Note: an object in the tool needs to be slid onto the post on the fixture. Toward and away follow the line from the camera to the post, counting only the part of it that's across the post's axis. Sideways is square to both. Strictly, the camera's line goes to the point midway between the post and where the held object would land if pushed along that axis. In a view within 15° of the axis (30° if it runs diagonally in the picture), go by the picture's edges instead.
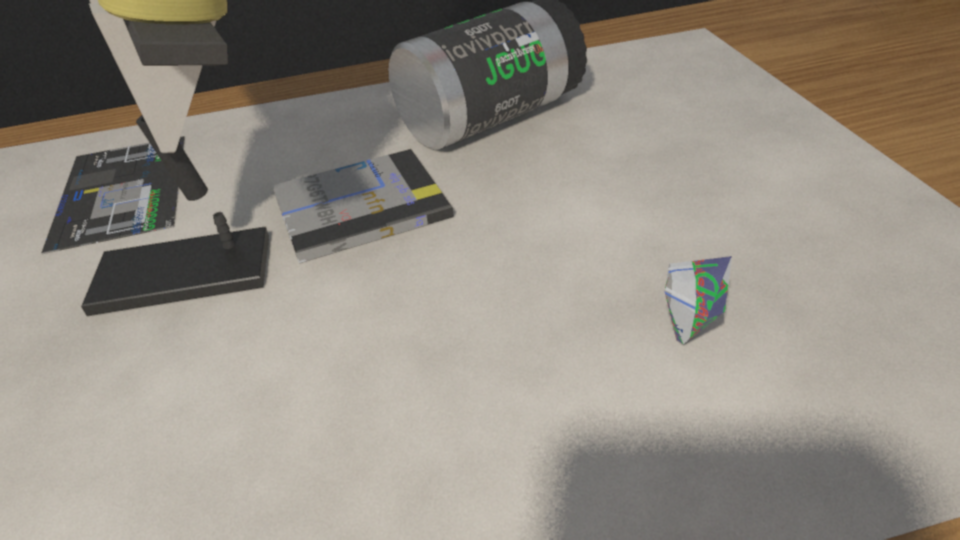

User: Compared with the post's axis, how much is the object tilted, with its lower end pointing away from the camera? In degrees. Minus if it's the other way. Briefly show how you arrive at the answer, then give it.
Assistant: Lower end at (197, 194)
10 mm back along its center line: (184, 173)
If it were straight, that would be at (188, 171)
The difference has a component of 0.2 px nearer to the camera
At about 1.28 px/mm, that's 0.2 / 1.28 = 0.2 mm
Its top leans asin(0.2 / 10) = 1° that way, so its lower end points further from the camera
Answer: 1
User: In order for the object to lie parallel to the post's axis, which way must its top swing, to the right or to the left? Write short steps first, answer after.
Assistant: Lower end at (197, 194)
10 mm back along its center line: (184, 173)
If it were straight, that would be at (188, 171)
The difference has a component of 4.8 px to the left
At about 2.89 px/mm, that's 4.8 / 2.89 = 1.7 mm
Its top leans asin(1.7 / 10) = 10° that way, so its lower end points to the right
Answer: right
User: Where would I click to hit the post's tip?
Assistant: (217, 214)
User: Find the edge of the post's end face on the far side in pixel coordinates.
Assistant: (216, 212)
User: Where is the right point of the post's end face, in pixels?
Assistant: (222, 212)
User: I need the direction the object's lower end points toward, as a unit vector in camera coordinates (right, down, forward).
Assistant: [0.21, 0.70, 0.69]
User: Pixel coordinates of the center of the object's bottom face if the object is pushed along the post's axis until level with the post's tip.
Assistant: (206, 216)
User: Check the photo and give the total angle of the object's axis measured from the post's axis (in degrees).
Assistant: 10
